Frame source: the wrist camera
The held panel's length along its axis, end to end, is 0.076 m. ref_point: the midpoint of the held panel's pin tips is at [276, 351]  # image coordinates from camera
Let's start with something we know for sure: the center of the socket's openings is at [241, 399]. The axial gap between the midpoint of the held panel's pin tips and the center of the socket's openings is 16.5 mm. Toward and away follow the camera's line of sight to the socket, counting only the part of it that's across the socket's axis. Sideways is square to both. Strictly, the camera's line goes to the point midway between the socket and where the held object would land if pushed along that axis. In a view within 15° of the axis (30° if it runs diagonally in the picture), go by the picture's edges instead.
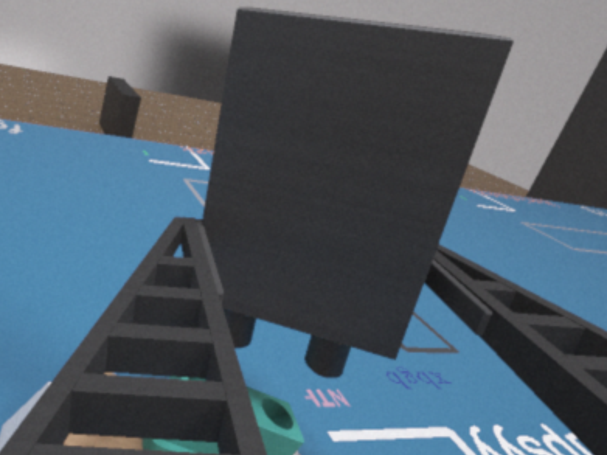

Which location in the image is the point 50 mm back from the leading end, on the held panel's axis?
[327, 154]
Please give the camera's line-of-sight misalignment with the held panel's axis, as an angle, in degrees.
52 deg
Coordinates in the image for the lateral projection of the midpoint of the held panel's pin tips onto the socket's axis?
[277, 351]
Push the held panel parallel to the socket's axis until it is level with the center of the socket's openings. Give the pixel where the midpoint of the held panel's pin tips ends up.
[241, 399]
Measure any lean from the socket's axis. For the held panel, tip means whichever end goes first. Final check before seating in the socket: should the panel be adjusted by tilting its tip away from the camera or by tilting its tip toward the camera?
It should be adjusted by tilting its tip 13° toward the camera.
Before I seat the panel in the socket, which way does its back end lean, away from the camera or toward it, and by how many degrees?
Toward the camera, by 13 degrees.
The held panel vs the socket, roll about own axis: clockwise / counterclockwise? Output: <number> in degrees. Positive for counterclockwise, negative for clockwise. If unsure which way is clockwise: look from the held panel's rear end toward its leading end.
-21
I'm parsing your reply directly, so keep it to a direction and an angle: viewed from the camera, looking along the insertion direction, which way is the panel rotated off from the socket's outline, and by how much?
clockwise 21°
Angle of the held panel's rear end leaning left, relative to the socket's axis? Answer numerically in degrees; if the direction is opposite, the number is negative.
+16
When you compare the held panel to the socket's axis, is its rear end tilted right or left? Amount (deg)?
left, 16 deg
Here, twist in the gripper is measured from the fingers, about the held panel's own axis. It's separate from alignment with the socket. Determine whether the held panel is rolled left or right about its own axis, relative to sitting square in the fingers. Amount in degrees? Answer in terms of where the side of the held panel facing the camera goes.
left, 21 deg
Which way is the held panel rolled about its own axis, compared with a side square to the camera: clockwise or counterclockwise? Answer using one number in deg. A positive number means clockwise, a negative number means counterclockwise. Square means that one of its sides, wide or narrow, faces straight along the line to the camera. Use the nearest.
-4
